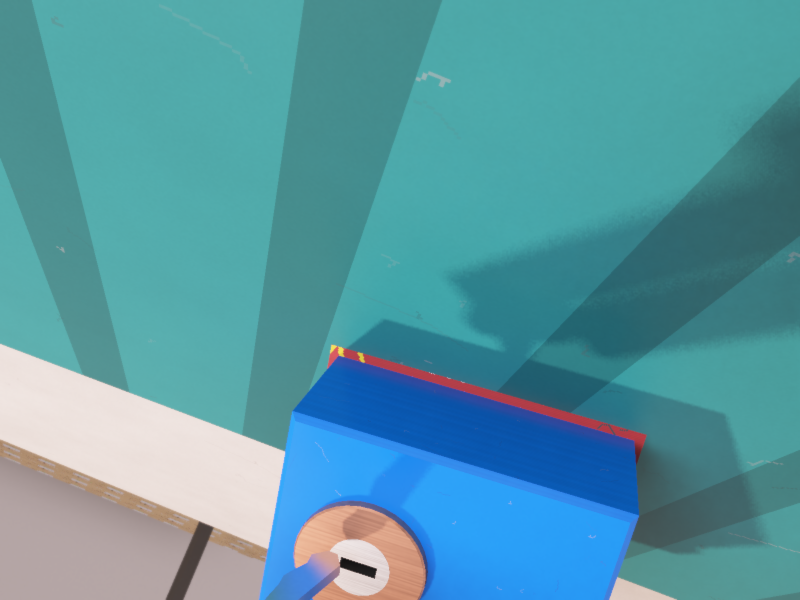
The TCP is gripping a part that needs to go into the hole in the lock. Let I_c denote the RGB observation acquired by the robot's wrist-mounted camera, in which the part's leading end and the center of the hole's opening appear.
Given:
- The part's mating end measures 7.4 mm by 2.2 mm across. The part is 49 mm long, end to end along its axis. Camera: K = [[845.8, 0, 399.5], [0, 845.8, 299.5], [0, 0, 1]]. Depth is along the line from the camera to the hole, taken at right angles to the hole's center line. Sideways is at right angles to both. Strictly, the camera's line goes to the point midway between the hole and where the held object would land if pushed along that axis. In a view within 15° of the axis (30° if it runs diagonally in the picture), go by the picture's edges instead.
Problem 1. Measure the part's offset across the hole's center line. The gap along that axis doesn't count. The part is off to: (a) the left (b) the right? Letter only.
a
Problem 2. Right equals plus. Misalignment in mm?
-5.5 mm
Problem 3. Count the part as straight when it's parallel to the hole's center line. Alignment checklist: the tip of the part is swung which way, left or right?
right
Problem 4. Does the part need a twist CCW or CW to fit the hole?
It needs a 10° twist CW.
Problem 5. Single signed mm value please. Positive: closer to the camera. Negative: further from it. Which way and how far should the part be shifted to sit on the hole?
-2.4
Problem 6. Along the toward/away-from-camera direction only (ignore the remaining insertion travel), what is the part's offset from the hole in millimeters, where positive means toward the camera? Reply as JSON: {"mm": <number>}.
{"mm": 2.4}
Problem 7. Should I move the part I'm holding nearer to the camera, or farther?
I should move it farther.
